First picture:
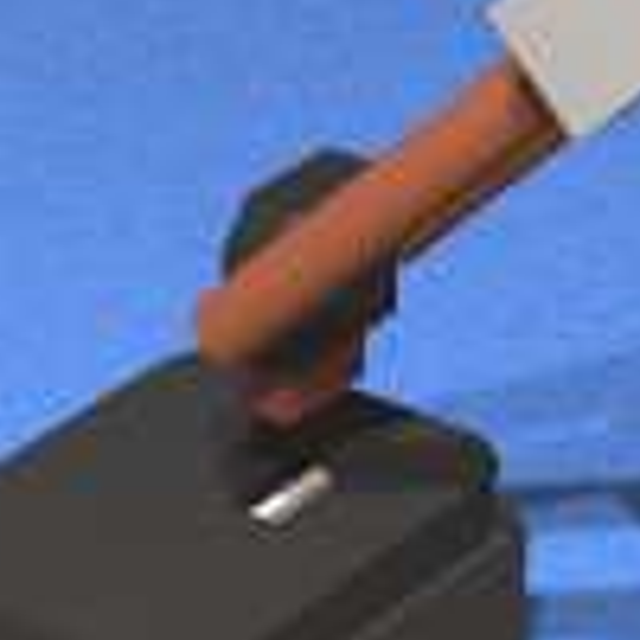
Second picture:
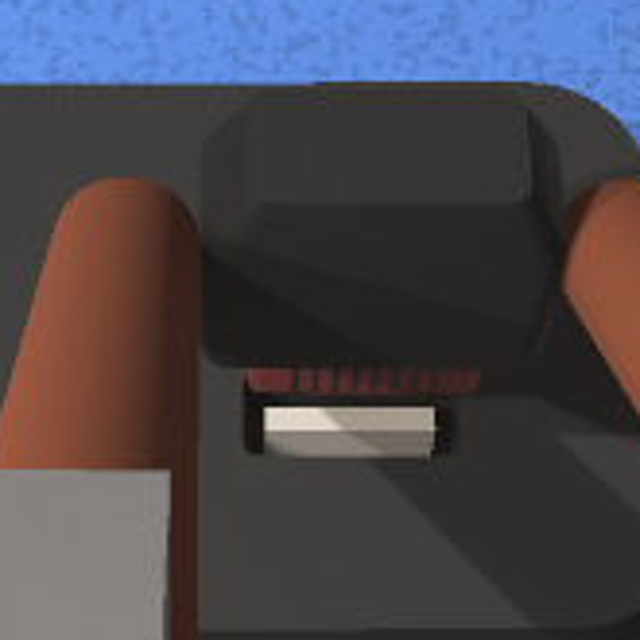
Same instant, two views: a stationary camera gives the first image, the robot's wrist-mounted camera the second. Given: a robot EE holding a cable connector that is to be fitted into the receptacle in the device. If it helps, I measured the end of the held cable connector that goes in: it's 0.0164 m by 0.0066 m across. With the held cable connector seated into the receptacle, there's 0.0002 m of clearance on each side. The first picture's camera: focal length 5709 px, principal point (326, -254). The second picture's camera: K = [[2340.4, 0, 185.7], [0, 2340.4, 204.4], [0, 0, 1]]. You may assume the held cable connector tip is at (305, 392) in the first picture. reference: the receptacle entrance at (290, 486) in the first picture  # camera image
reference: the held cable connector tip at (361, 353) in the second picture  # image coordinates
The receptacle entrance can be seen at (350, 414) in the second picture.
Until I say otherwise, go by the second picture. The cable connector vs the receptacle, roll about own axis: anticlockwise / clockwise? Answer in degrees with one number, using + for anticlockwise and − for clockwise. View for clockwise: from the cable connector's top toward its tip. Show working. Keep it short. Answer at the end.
Across its tip, its midline runs from (248, 353) to (475, 354)
Matched to the receptacle, that would run from (248, 354) to (475, 353)
So it's rolled about 1° clockwise
Final answer: -1
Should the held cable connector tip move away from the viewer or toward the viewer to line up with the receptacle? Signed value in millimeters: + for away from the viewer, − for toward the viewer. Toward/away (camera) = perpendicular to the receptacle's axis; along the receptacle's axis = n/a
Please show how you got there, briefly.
The second picture: tip at (361, 353), receptacle at (350, 414)
The first picture: tip at (305, 392), receptacle at (290, 486)
Let g be the gap along the axis, d the offset away from the second picture's camera, and s the offset to the right in the second picture
s ≈ 0.2 mm
In the second picture it looks 4.4 mm out along the axis: 0.44 g + 0.9 d = 4.4
In the first picture it looks 11.1 mm out along the axis: 0.87 g + 0.33 d + 0.36 s = 11.1
Solving: g = 13.3 mm, d = -1.6 mm
Final answer: 1.6
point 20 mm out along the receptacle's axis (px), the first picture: (296, 338)
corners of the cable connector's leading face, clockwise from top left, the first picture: (243, 409), (323, 359), (367, 375), (288, 426)
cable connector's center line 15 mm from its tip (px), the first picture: (310, 280)
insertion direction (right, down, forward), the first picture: [-0.04, 0.93, 0.37]
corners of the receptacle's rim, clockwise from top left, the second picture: (242, 374), (456, 373), (462, 454), (243, 455)
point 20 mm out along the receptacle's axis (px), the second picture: (367, 288)
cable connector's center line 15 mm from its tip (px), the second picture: (375, 249)
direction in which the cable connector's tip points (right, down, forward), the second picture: [0.00, 0.52, 0.86]
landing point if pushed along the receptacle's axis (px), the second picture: (351, 433)
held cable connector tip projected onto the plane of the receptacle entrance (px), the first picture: (301, 490)
